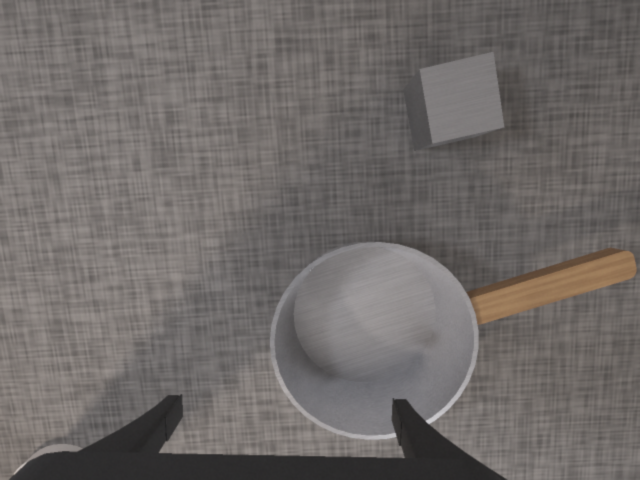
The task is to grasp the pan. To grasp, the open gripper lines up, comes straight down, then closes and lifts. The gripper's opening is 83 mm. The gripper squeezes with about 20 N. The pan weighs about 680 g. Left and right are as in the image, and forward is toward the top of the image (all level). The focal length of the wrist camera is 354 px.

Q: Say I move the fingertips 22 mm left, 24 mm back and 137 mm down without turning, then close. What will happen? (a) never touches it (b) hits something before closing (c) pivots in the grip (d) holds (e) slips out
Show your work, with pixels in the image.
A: Open fingertips: [224, 327] and [329, 329]
Their height above the table: 51 mm
Way in: clear.
The fingers overlap it by 14 mm from their tips.
Width at the pads: 7 mm
Once gripped, the pads press on it about 15° from head-on.
Weight: about 680 g
Center of mass: [374, 321], 82 mm horizontally from the middle of where it's gripped
That's more twist than the pads can resist.
Answer: c
